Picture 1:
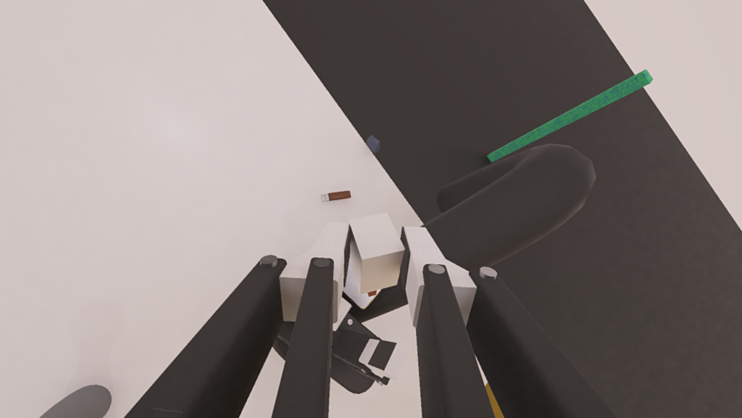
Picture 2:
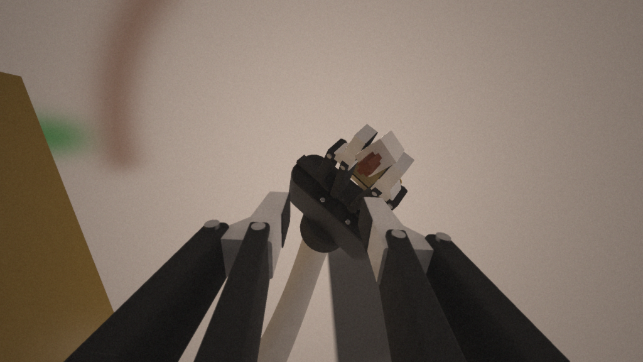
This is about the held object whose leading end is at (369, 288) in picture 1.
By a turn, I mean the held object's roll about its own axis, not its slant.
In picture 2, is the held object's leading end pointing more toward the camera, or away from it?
toward
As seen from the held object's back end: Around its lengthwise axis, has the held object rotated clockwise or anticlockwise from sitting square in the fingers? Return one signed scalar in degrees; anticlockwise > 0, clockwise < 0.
19
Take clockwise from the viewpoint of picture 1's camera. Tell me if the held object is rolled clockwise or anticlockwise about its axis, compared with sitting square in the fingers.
anticlockwise
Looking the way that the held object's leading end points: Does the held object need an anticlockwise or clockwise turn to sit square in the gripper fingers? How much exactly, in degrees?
19 degrees clockwise
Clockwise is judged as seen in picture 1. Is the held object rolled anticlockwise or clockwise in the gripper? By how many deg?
19 degrees anticlockwise
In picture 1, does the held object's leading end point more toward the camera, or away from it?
away
